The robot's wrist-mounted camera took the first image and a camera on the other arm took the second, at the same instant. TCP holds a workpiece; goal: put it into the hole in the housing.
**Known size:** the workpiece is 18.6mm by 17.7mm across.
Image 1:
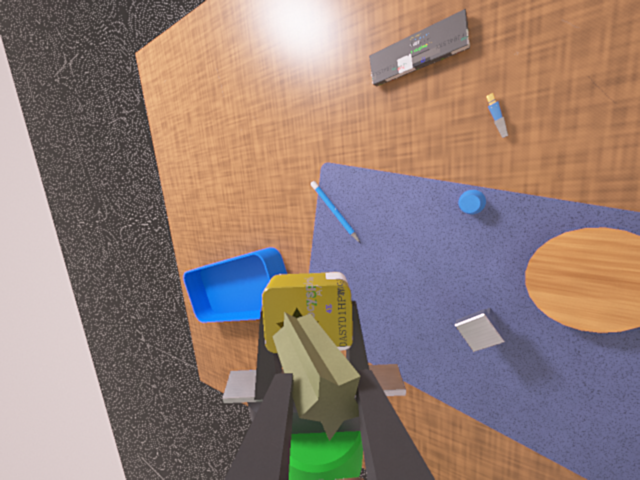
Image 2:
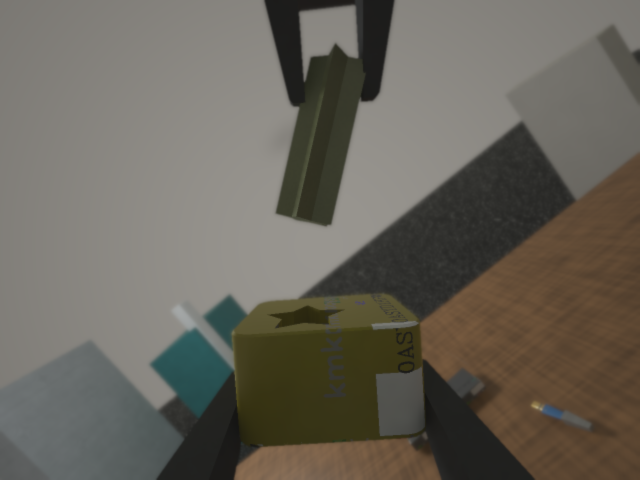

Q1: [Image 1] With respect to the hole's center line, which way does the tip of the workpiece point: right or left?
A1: left
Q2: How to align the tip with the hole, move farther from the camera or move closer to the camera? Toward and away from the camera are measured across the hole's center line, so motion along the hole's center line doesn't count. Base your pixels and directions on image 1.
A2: farther
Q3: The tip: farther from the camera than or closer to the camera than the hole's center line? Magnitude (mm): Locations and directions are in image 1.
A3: 11.7 mm closer
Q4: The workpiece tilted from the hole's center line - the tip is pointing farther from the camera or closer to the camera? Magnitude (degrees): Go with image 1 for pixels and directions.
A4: 5.2 degrees farther
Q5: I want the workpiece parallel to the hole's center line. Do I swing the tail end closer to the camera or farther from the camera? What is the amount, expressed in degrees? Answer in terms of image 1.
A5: 5.2 degrees farther
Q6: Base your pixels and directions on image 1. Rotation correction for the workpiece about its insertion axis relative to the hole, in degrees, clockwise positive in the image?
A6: +23.5
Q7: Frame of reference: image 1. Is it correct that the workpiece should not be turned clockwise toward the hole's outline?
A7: No
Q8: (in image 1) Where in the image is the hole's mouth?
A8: (297, 329)
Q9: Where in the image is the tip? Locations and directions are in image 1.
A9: (294, 330)
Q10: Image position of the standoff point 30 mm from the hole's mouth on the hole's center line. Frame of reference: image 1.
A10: (293, 359)
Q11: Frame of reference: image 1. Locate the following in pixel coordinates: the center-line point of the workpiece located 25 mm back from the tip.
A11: (309, 357)
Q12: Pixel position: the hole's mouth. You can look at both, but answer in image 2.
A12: (305, 315)
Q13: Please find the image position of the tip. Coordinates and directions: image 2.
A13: (305, 220)
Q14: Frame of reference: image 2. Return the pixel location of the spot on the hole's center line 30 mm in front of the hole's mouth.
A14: (297, 209)
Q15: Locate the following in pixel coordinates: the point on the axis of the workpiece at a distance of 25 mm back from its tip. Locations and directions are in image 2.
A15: (322, 144)
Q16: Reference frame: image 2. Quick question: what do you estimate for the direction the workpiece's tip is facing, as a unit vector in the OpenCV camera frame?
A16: [-0.22, 0.98, 0.00]
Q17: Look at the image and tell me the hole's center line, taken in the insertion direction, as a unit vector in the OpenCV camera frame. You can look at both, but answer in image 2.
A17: [0.07, 1.00, 0.03]
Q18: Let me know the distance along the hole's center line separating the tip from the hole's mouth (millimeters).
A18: 27.4
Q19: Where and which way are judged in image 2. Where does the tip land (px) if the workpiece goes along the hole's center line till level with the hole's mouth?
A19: (311, 305)
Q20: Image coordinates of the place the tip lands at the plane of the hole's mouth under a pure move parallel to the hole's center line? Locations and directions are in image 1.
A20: (298, 307)
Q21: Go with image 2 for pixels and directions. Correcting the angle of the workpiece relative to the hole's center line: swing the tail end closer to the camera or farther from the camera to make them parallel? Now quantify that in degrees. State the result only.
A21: 0.5 degrees closer
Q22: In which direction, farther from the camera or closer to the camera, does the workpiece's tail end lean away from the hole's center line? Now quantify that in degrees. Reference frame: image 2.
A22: 0.5 degrees farther
